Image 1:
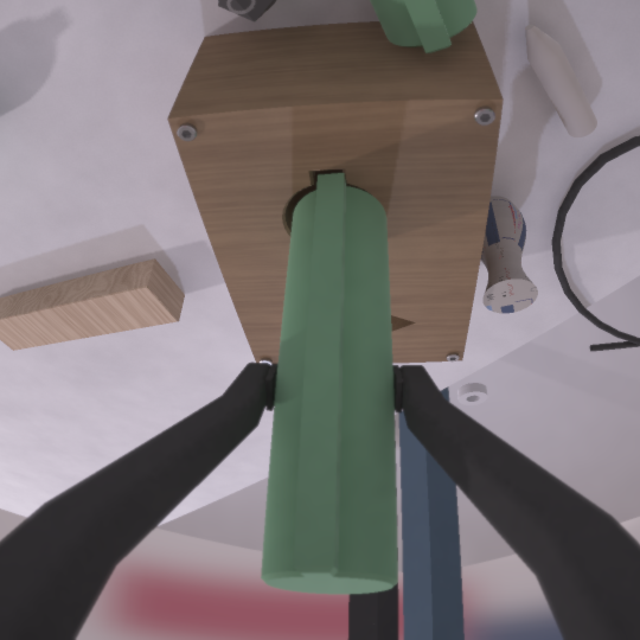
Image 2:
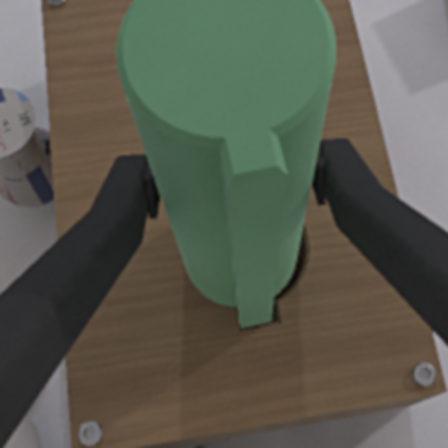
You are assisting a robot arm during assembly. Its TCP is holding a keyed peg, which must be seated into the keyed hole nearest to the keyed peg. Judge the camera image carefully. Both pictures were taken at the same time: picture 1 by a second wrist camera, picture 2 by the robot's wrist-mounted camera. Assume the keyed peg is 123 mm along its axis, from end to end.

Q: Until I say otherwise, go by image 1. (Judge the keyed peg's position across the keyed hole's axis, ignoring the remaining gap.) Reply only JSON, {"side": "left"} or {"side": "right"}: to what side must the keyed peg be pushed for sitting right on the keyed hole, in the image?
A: {"side": "left"}

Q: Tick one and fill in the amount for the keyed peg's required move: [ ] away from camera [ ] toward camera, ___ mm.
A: Away from camera, 1.2 mm

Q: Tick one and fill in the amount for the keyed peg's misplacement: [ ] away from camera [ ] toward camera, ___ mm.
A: Toward camera, 1.2 mm

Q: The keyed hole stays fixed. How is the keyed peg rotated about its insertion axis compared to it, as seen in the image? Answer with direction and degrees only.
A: counterclockwise 3 degrees

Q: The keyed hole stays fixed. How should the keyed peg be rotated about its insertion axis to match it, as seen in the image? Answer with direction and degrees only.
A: clockwise 3 degrees
